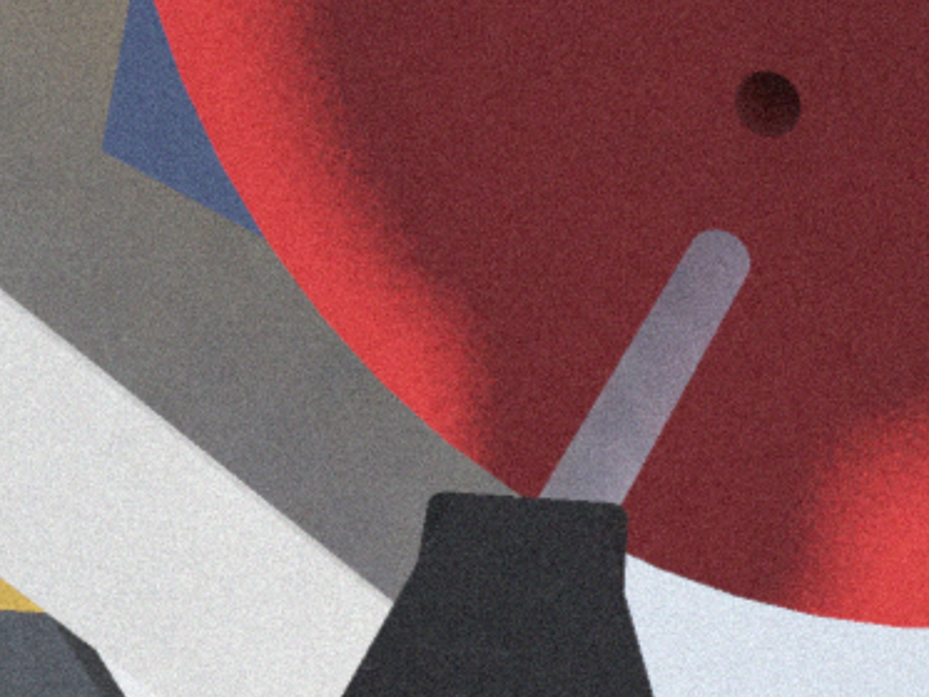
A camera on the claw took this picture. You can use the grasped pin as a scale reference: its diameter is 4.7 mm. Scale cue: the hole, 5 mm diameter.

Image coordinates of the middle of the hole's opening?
(767, 104)

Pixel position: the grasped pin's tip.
(719, 258)

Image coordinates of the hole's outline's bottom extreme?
(766, 136)

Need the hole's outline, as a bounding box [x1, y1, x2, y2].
[734, 71, 800, 136]

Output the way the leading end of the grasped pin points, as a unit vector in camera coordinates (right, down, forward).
[0.30, -0.67, 0.68]

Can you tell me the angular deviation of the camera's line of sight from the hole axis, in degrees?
27°

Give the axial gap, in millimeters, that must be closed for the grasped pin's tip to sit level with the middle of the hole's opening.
9 mm

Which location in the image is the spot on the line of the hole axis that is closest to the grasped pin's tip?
(734, 152)

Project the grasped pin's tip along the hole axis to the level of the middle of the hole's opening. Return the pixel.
(751, 207)

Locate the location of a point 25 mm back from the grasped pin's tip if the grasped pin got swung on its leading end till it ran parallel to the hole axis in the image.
(608, 435)

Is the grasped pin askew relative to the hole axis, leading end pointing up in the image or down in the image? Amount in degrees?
up, 4°

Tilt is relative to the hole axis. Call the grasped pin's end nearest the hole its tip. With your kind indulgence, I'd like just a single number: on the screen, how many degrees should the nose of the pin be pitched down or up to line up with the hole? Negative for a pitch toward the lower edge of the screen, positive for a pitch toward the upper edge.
-4°

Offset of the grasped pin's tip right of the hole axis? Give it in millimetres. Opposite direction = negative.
-1

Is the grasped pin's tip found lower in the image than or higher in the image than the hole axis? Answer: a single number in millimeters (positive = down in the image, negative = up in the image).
8

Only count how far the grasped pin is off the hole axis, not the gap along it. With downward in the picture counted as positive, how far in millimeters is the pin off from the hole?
+8 mm
